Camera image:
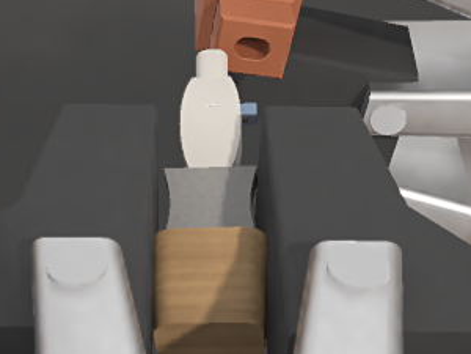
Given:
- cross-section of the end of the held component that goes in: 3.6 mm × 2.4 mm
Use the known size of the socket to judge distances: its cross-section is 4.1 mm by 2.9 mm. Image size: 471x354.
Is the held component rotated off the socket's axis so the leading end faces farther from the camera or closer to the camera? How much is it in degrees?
Closer, 10.8 degrees
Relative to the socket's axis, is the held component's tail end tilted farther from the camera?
Yes
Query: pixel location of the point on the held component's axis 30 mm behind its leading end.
x=210, y=278
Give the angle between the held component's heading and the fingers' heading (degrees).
11.1 degrees
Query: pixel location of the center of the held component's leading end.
x=211, y=57
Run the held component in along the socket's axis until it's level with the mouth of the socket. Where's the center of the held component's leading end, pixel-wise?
x=211, y=49
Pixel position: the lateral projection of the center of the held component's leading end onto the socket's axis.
x=252, y=56
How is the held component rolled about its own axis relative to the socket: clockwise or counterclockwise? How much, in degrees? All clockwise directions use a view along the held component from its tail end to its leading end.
Counterclockwise, 13.0 degrees
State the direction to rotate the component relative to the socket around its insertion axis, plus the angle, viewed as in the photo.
clockwise, 13.0°
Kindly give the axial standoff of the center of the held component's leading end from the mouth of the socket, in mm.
1.7 mm
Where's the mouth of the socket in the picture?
x=252, y=49
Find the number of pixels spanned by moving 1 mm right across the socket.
8.6
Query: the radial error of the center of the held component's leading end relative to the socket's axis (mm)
4.7 mm
